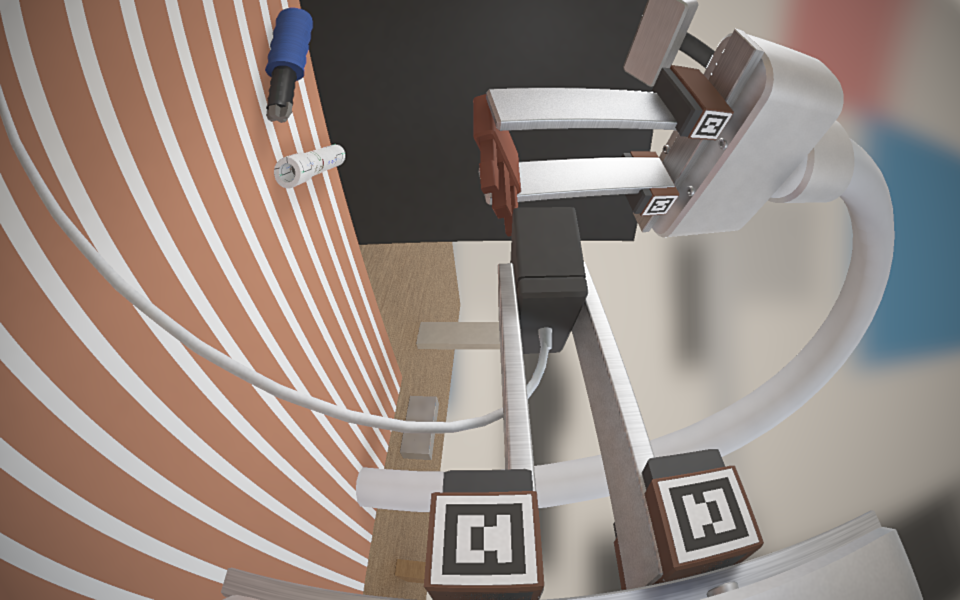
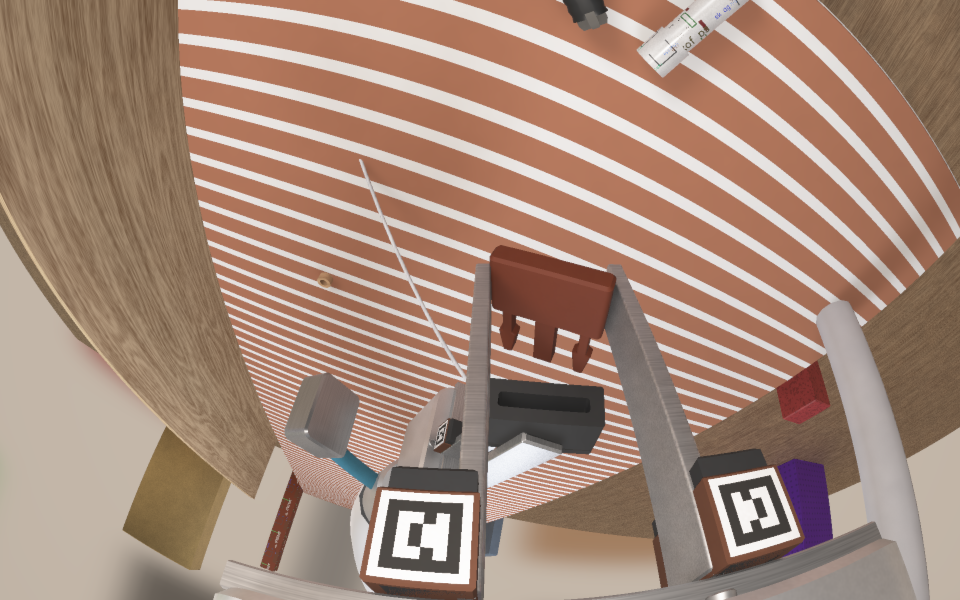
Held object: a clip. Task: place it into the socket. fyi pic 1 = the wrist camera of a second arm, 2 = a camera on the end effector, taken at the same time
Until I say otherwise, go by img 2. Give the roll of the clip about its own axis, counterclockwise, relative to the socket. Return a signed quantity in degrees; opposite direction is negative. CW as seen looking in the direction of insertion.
-18
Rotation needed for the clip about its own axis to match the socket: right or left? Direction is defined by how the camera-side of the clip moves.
Right
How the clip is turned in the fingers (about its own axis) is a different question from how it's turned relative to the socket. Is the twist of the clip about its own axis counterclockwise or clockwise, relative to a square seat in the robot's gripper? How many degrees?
Clockwise, 24°
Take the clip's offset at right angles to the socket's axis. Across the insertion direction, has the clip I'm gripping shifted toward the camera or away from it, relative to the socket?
It has shifted away from the camera.
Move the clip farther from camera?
No
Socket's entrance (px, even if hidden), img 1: (537, 251)
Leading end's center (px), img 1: (502, 213)
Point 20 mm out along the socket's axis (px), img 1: (533, 205)
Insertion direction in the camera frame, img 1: [0.01, 0.90, -0.43]
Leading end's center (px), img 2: (543, 355)
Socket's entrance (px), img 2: (544, 402)
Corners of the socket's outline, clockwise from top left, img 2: (499, 391), (590, 398), (590, 413), (497, 405)
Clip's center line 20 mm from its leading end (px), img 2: (547, 320)
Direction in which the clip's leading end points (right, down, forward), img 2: [0.06, 0.70, 0.71]
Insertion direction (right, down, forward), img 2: [0.02, 0.69, 0.72]
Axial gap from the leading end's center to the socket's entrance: 15 mm
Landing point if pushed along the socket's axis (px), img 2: (540, 377)
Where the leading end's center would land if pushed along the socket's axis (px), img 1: (504, 248)
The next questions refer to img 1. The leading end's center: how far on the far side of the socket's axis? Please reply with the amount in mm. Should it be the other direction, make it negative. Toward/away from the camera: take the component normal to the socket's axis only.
-3
